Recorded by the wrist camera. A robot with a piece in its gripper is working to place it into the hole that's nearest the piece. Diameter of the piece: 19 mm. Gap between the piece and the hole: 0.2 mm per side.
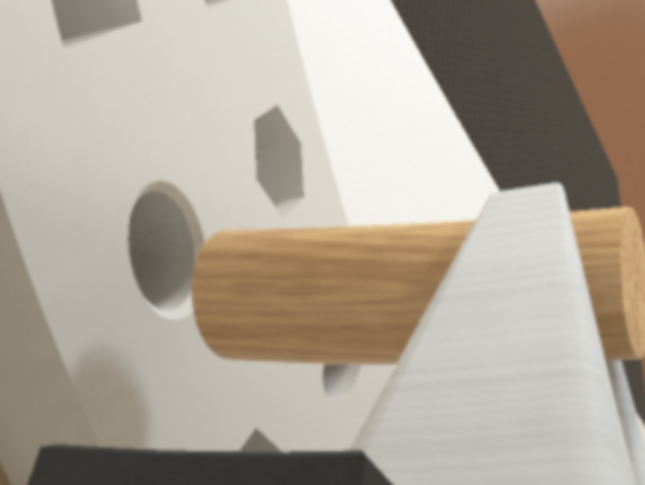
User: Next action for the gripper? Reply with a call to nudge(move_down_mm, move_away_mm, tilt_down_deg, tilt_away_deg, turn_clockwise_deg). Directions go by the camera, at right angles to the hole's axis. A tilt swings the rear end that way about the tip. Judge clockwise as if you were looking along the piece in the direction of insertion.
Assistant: nudge(-7.6, 7.8, -5, 4, 0)
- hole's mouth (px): (169, 250)
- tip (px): (230, 294)
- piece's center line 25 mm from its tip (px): (385, 294)
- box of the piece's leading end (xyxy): [191, 229, 264, 359]
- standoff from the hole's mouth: 15.0 mm
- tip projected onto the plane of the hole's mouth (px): (147, 301)
